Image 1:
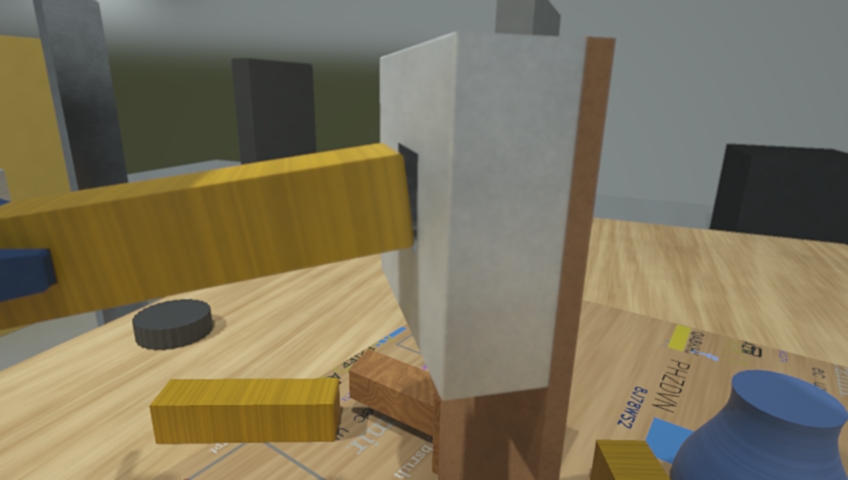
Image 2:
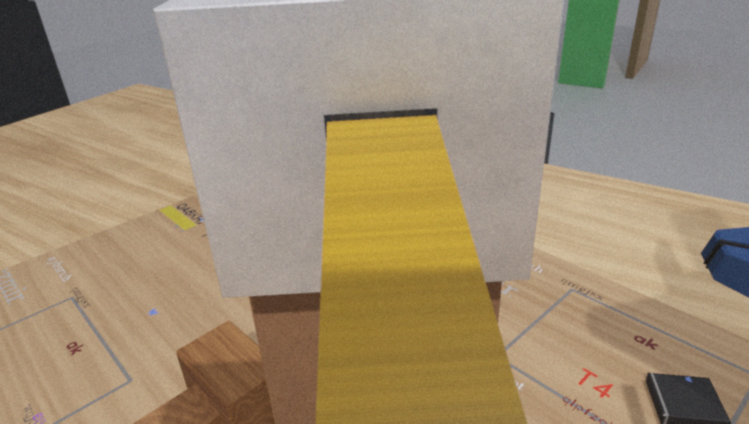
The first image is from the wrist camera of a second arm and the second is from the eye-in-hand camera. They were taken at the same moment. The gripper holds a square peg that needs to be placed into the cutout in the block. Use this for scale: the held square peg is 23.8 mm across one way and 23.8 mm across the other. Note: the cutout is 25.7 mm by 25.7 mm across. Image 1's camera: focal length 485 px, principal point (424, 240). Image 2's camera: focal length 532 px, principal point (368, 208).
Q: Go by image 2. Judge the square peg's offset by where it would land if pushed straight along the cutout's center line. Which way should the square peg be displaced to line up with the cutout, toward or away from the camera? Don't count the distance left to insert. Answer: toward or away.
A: away
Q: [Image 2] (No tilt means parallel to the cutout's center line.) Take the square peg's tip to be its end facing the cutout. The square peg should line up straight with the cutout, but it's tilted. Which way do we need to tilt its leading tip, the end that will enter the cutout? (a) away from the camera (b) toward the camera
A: a
